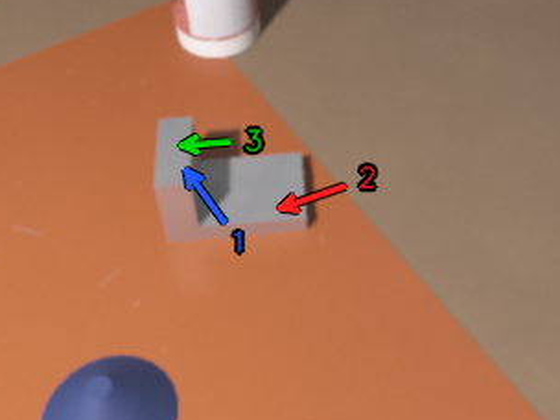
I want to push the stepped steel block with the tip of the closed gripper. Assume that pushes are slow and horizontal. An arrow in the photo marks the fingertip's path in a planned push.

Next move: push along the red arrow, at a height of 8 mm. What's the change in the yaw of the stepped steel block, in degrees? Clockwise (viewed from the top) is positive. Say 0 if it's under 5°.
7
